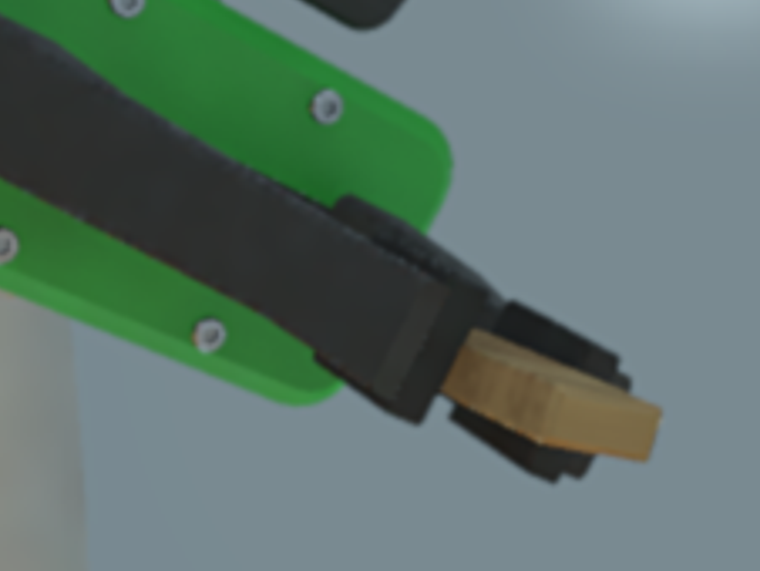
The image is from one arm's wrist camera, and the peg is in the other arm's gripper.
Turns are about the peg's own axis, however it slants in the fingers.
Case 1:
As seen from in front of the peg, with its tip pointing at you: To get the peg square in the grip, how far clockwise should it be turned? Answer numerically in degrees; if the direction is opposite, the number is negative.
11
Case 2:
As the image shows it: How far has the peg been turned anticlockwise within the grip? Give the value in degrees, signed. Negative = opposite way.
11
